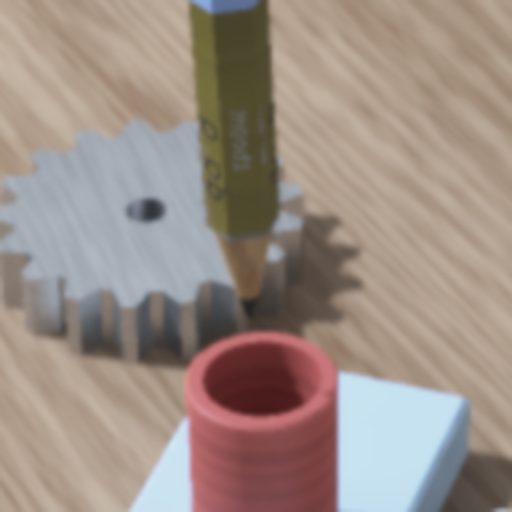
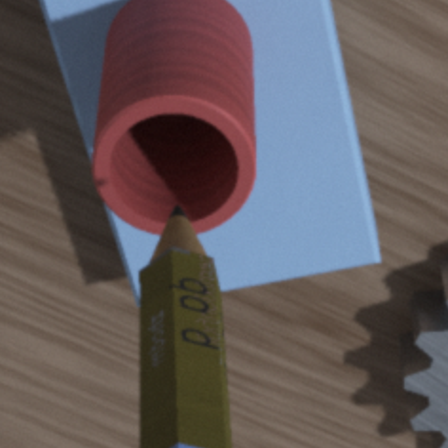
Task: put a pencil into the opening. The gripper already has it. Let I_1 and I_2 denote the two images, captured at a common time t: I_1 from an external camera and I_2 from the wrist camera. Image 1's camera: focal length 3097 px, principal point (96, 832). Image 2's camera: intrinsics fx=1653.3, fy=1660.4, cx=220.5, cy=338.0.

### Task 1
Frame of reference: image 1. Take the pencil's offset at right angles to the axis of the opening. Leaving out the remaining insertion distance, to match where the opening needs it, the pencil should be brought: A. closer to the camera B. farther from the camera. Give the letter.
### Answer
B
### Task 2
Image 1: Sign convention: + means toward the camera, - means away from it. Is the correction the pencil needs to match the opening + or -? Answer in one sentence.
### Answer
The correction is -.
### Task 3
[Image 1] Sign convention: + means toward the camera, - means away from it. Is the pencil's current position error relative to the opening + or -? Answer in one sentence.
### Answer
The error is +.
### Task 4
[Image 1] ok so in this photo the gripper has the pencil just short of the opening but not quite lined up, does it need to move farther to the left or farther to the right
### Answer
farther to the right
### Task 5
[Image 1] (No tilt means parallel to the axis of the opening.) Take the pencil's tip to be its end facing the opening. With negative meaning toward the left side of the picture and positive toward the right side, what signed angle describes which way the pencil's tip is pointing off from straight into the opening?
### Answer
+2°
